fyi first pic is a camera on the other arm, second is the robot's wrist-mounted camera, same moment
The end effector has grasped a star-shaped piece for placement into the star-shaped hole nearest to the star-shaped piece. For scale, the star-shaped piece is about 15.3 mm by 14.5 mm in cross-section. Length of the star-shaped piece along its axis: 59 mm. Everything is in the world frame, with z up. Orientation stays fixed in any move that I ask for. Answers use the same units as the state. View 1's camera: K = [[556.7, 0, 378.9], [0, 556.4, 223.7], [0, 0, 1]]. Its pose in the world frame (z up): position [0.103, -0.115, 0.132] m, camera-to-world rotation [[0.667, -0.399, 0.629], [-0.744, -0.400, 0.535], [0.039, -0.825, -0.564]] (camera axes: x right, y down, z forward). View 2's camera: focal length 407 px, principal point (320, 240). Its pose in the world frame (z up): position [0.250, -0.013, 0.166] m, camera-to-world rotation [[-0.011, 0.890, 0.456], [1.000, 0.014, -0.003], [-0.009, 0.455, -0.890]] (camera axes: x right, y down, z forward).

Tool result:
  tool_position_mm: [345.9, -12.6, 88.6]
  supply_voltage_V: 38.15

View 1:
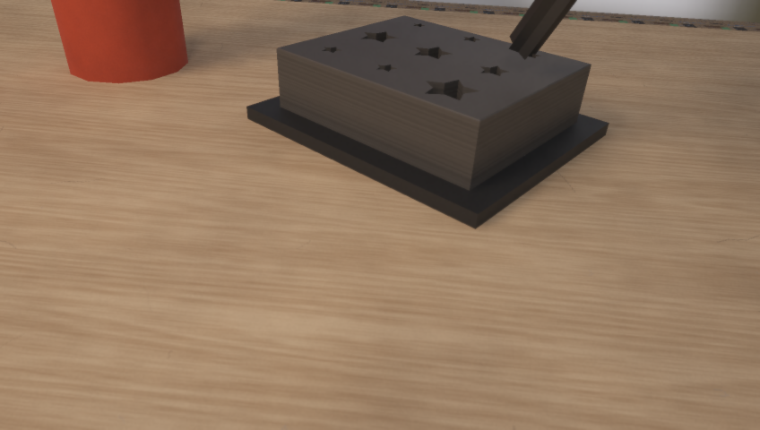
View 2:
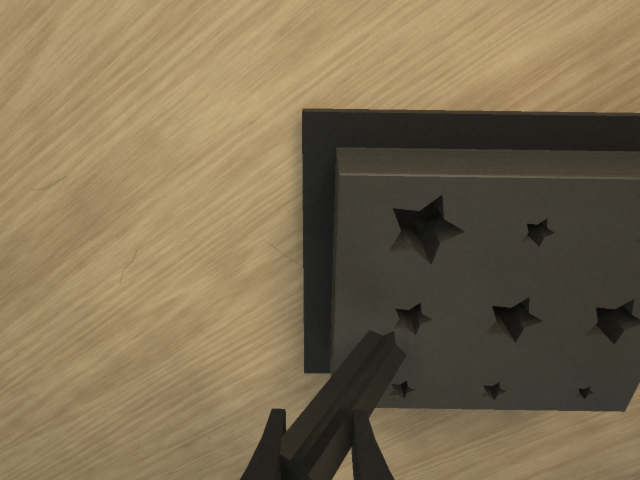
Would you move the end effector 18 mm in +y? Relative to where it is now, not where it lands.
[0.0, 18.0, 0.0]
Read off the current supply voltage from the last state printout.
38.15 V
